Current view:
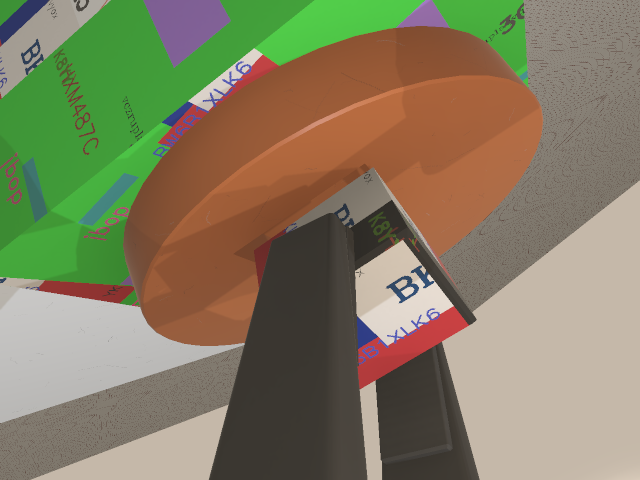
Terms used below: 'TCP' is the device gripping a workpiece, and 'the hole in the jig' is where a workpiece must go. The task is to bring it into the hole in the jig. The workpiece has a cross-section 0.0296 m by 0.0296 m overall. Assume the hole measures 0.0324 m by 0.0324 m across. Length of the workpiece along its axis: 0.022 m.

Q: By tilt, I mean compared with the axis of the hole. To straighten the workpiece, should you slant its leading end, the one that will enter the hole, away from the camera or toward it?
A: toward
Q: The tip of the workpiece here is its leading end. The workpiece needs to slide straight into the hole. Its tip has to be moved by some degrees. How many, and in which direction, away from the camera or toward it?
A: 29 degrees, toward the camera.
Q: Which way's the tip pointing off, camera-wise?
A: Away from the camera.
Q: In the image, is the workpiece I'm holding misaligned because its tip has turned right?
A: Yes
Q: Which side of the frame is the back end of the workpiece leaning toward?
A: Left
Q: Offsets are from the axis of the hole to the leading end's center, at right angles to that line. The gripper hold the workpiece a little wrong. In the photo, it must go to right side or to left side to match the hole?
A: Left side
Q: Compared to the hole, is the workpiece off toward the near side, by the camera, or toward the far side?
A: Toward the near side, 1 mm.
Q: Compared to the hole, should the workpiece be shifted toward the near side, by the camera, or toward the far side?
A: Toward the far side, 1 mm.
